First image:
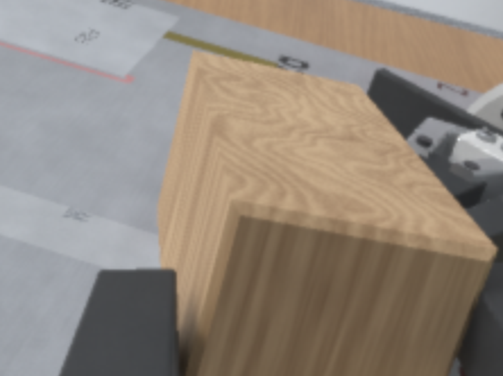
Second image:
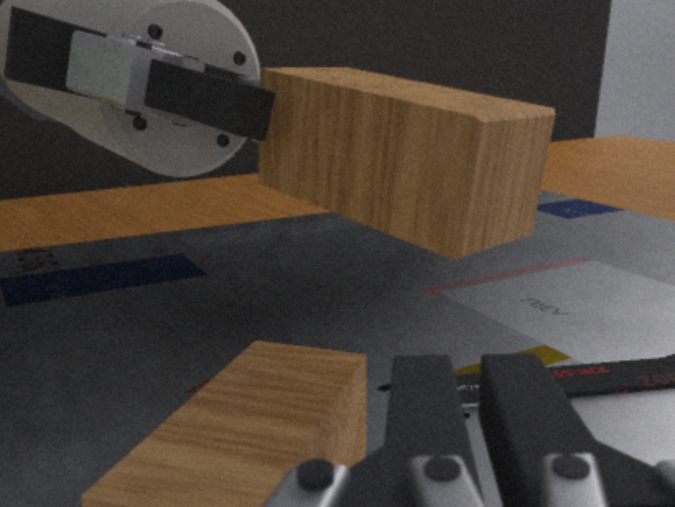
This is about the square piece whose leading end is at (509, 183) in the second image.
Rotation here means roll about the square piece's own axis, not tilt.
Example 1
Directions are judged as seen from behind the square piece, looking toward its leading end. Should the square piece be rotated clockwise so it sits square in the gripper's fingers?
No

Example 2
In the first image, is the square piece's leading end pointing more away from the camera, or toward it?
Away
